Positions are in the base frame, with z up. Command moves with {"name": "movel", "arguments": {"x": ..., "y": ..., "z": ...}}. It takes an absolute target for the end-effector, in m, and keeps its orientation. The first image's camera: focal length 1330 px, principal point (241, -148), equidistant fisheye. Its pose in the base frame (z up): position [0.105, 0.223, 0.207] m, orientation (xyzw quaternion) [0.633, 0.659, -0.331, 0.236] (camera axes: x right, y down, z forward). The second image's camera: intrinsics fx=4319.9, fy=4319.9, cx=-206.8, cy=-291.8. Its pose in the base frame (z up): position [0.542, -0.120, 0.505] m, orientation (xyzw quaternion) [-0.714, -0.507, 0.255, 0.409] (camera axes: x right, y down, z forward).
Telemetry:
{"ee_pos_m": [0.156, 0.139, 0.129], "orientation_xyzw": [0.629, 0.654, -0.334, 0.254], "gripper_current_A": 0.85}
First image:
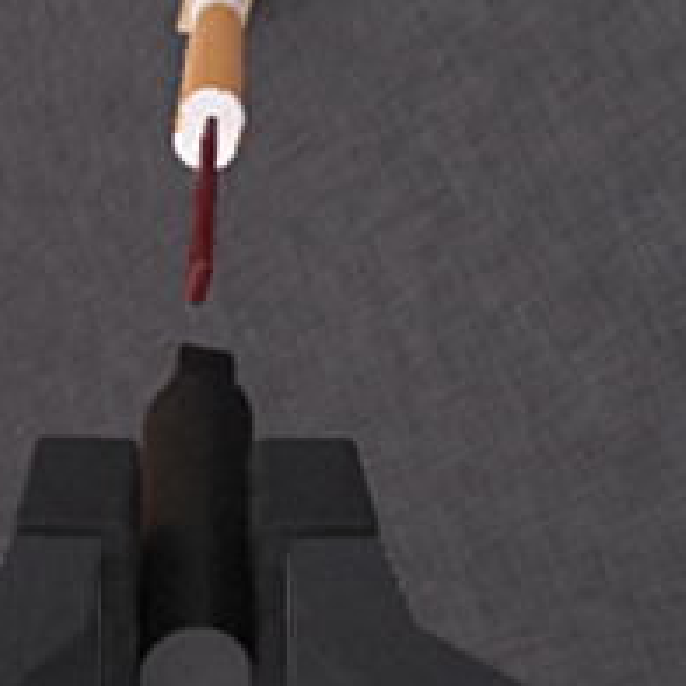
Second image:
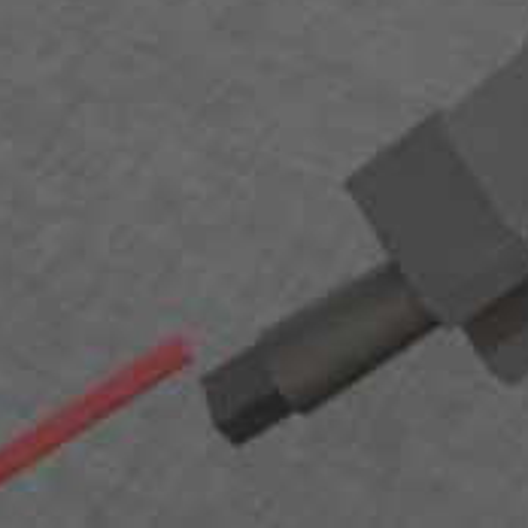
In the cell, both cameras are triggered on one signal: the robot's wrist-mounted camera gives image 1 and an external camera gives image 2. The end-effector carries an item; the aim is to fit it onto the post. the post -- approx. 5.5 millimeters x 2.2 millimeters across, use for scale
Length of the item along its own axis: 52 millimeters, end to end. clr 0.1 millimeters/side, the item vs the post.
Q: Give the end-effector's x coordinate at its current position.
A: 0.156
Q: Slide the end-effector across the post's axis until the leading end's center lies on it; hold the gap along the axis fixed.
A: {"name": "movel", "arguments": {"x": 0.144, "y": 0.140, "z": 0.131}}
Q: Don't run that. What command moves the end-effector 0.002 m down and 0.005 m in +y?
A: {"name": "movel", "arguments": {"x": 0.156, "y": 0.144, "z": 0.127}}
